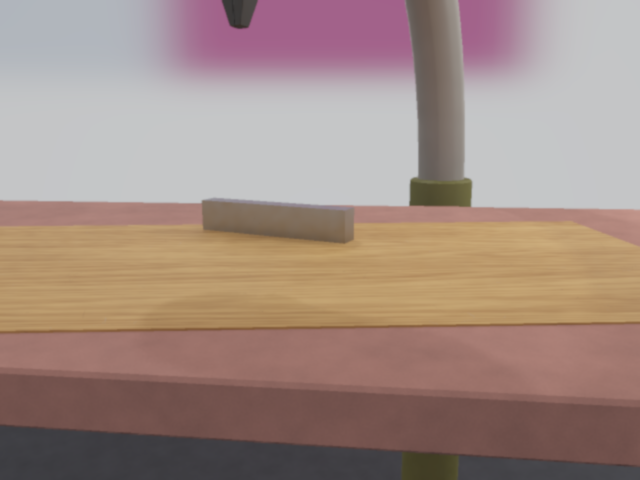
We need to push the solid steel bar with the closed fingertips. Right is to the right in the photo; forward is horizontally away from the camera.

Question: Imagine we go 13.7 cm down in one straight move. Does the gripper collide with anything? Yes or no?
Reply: No
